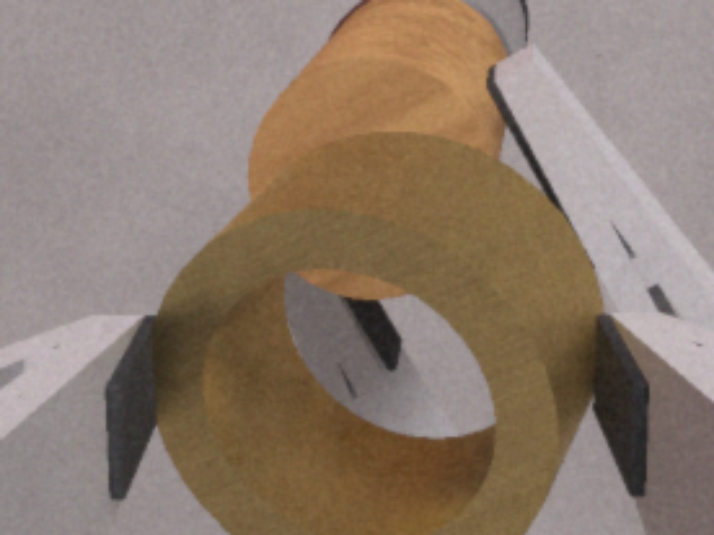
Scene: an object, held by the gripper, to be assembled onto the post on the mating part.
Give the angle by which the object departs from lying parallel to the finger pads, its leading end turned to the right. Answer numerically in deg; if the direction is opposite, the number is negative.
18
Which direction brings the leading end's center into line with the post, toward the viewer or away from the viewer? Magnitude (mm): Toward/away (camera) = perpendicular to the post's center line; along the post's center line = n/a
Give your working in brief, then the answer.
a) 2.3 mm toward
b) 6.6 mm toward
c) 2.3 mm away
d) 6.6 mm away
Leading end at [414, 315], post at [369, 181]
Gap along the axis ≈ 11.9 mm
Pushed straight on, it lands at [425, 277]
Its miss has a component of 70.0 px away from the viewer
Scale that way ≈ 10.55 px/mm
Offset = 70.0 / 10.55 = 6.6 mm
Answer: b
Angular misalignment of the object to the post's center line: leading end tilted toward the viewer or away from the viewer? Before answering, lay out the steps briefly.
If it were straight, the object would be seen about 18° from end-on
It's seen about 31° from end-on
Its tail end leans 31 - 18 = 13° away from the viewer, so its leading end points toward the viewer
Answer: Toward
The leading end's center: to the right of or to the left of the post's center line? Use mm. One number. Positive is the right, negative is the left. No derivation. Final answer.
7.9
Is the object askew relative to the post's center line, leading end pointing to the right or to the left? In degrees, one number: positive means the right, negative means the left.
9
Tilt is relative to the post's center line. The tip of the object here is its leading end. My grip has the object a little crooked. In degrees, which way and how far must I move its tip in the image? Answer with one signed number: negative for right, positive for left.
9°
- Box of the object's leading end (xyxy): [234, 130, 605, 484]
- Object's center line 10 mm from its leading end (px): [378, 366]
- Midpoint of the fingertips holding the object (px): [377, 363]
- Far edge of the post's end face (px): [329, 291]
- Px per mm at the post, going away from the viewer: 10.7
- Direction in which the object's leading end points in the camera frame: [0.31, -0.43, 0.85]
